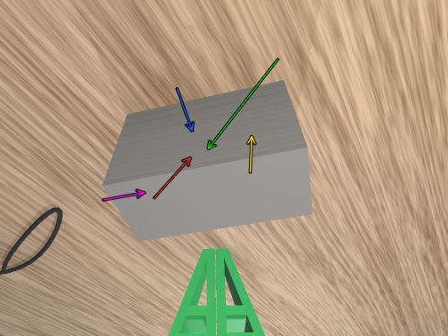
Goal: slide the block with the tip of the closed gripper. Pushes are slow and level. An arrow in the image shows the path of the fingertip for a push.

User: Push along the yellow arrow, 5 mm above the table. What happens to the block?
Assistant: It slides, and turns counterclockwise by about 15° (seen from above).
